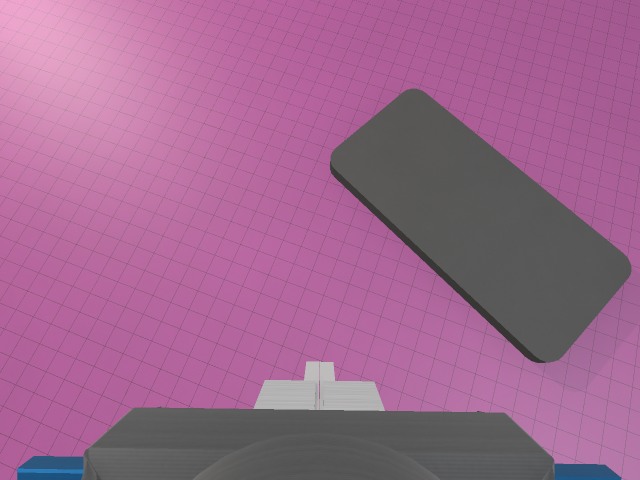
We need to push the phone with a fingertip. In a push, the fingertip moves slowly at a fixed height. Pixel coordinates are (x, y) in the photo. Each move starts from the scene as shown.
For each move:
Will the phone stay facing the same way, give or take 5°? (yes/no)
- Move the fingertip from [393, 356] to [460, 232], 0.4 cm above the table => yes
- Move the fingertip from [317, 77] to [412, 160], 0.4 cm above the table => yes
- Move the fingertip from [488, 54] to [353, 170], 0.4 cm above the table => no
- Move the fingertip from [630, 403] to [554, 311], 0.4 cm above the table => yes
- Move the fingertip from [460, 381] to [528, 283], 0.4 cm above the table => no
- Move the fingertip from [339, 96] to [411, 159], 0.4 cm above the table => yes
